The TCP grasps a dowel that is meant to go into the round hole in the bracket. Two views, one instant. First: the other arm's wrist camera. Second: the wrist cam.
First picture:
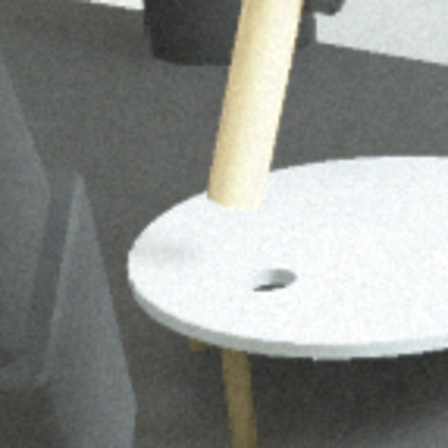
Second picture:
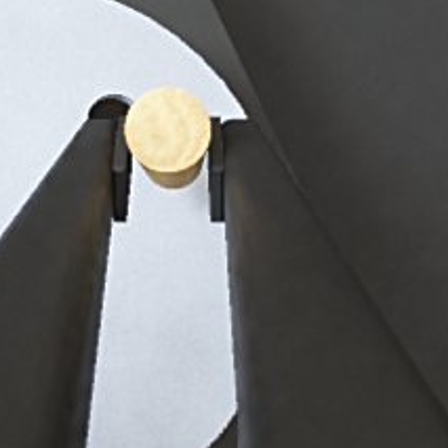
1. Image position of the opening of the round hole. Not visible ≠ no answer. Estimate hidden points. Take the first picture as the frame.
(269, 279)

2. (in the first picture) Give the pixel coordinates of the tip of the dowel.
(233, 201)

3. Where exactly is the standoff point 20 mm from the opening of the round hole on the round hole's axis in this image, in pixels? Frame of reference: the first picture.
(258, 182)

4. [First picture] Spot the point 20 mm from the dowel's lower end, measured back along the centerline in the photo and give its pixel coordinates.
(253, 102)

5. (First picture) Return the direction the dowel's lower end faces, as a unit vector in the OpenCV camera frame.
[-0.23, 0.88, 0.41]

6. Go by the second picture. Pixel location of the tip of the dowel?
(173, 159)

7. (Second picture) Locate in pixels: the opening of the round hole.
(116, 122)

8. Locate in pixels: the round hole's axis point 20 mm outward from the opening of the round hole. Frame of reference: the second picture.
(140, 94)

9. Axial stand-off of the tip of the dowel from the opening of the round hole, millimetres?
12.5 mm

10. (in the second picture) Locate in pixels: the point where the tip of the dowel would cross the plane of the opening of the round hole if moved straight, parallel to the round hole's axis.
(156, 173)

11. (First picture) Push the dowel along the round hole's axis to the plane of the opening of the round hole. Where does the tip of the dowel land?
(240, 260)

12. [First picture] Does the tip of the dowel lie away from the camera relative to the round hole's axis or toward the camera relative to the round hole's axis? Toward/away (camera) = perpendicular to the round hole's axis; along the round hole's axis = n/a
away

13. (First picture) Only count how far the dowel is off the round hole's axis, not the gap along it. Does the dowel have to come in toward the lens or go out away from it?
in

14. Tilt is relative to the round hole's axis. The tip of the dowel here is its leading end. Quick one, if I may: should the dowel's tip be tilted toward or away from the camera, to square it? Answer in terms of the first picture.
Away

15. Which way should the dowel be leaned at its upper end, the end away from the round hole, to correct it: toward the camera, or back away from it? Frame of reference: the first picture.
Toward the camera

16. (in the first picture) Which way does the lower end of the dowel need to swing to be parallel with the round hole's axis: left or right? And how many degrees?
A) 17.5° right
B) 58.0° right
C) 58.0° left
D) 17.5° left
A

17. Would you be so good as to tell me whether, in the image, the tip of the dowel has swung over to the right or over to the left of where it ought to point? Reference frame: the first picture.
It has swung 17.5° over to the left.

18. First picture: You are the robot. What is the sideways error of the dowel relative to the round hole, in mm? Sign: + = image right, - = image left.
-5.2 mm

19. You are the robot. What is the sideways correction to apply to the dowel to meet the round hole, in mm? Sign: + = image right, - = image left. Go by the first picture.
+5.2 mm
